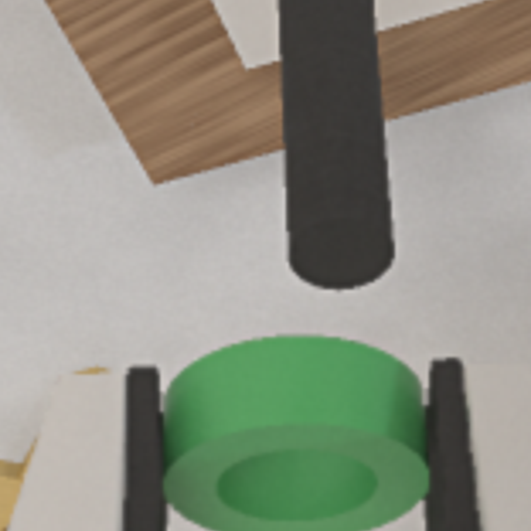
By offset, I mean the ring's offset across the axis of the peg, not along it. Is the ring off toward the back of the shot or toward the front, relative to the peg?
Toward the front

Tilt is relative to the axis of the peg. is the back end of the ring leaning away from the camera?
yes

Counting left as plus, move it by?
-4.8 mm

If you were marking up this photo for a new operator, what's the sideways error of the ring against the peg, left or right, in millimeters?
Left, 4.8 mm

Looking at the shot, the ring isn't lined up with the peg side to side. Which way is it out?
Left
